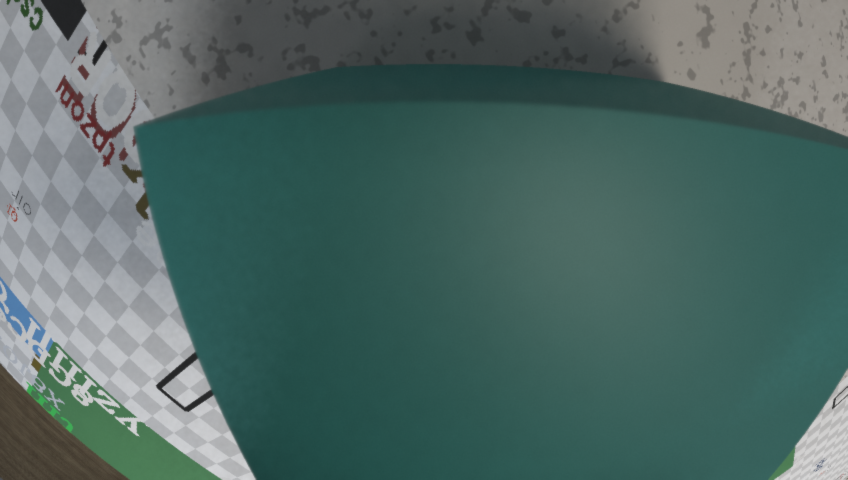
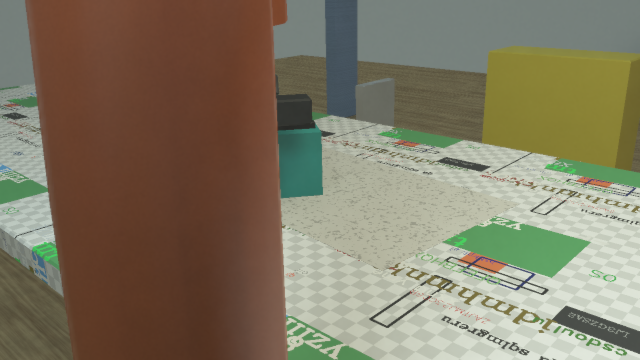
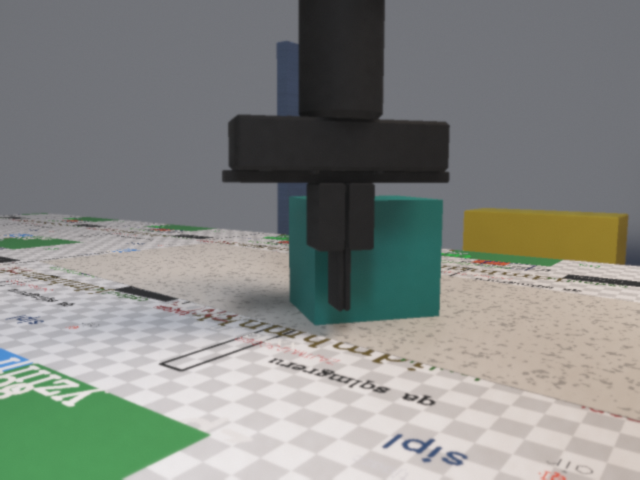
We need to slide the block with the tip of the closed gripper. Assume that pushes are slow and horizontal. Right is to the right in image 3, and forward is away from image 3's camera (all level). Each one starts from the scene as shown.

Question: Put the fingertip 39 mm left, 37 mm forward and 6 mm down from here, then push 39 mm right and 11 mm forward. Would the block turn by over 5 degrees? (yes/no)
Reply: no

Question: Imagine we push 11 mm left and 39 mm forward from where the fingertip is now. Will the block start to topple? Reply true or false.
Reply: false

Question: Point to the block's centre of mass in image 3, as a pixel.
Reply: [361, 253]

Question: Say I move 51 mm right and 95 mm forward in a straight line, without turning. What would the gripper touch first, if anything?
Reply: The block

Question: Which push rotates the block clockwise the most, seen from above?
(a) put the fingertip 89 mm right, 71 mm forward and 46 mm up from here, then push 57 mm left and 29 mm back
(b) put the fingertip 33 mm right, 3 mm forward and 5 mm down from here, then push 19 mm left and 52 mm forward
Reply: (a)

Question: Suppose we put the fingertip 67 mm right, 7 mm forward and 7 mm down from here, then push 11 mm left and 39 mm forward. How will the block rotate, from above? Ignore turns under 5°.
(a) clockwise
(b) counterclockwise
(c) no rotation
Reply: b

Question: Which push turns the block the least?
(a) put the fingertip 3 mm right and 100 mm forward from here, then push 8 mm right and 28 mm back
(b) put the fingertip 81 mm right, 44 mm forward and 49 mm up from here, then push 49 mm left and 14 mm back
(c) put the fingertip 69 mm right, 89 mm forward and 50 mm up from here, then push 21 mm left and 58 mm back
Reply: (a)

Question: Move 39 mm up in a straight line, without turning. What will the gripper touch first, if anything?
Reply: Nothing

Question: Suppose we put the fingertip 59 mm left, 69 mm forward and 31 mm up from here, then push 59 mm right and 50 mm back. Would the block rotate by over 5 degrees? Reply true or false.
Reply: true

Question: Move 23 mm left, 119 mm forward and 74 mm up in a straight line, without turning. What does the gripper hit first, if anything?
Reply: The block

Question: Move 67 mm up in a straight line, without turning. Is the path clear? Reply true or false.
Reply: true
